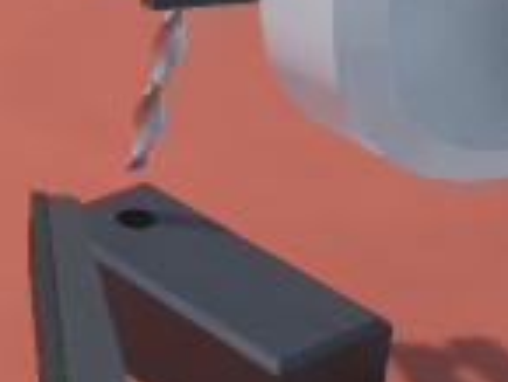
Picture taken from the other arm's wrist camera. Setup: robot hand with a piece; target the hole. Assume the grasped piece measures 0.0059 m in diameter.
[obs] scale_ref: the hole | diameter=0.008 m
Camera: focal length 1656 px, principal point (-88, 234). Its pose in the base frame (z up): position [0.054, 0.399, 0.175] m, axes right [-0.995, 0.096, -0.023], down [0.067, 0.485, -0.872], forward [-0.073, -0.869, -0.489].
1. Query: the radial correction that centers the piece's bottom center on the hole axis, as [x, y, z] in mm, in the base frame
[-0.2, 2.6, 0.0]
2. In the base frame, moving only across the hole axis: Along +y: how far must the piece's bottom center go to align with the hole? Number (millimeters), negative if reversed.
3
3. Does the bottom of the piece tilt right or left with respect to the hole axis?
left
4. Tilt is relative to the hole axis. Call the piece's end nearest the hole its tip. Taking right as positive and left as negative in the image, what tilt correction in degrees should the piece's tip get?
11°
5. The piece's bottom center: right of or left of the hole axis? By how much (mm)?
1 mm left
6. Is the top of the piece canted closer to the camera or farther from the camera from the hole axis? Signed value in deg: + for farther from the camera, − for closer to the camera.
3
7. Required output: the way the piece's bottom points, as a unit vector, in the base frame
[0.20, 0.00, -0.98]
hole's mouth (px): (137, 218)
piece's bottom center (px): (135, 166)
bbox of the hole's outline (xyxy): [116, 208, 158, 228]
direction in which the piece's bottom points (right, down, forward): [-0.17, 0.87, 0.46]
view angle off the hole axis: 61 degrees
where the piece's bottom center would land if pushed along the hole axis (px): (133, 212)
